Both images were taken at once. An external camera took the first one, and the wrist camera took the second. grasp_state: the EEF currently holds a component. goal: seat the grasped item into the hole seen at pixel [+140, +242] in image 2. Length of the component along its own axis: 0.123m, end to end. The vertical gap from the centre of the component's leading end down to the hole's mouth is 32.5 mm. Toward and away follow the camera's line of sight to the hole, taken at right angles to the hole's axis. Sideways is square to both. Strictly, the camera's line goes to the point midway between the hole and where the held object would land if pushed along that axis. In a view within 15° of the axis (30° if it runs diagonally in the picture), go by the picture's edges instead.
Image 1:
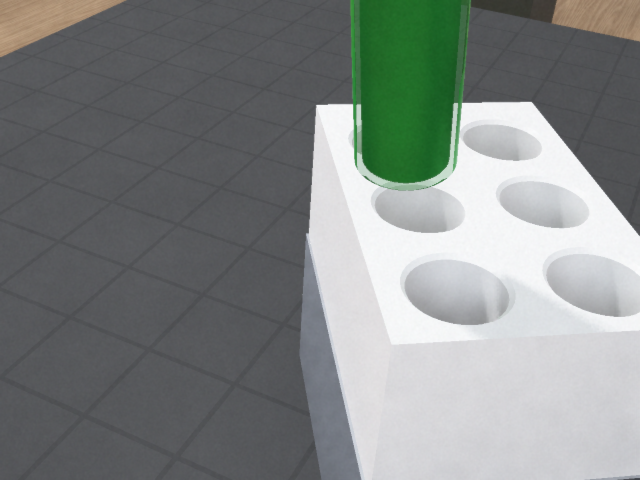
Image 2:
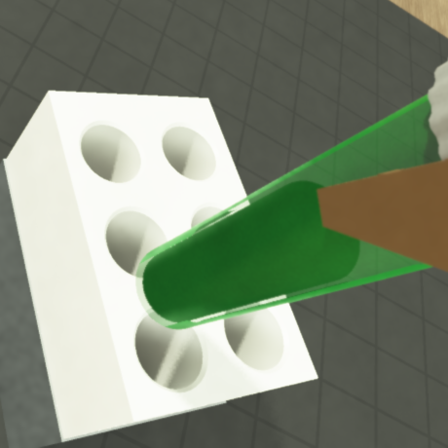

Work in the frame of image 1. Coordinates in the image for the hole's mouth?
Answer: (420, 204)
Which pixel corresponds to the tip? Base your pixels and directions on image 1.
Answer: (405, 161)
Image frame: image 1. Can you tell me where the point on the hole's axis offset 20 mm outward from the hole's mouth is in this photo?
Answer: (428, 150)
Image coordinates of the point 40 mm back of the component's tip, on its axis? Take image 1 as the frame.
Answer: (409, 25)
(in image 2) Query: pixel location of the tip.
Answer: (172, 287)
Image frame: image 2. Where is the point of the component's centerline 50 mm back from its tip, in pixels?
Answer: (266, 249)
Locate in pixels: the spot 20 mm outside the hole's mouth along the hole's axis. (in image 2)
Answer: (166, 222)
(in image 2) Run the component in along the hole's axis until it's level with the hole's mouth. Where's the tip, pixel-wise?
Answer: (126, 314)
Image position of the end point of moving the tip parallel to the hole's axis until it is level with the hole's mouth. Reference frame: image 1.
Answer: (392, 257)
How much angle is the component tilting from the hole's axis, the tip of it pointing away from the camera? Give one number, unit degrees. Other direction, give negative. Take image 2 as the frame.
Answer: +9
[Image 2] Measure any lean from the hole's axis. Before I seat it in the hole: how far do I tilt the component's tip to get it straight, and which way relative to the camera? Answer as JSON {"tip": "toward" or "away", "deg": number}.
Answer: {"tip": "toward", "deg": 9}
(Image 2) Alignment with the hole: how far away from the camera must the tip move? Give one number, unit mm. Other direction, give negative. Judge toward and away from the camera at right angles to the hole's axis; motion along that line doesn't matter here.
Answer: +25
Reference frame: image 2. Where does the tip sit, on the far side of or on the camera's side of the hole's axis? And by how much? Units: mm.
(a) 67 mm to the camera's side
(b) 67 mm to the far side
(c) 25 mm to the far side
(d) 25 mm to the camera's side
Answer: d
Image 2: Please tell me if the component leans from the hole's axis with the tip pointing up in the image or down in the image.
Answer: Up
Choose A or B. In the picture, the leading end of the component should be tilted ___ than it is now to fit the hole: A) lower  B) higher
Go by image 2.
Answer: A
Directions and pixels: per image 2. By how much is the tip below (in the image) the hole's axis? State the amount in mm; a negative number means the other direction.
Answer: +20
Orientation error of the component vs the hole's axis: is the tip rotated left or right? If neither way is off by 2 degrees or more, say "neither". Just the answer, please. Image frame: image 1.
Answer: Right
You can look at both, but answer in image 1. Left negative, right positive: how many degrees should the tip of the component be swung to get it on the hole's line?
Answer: -5°
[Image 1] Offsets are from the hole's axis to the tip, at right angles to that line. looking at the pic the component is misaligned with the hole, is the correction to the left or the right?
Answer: to the right
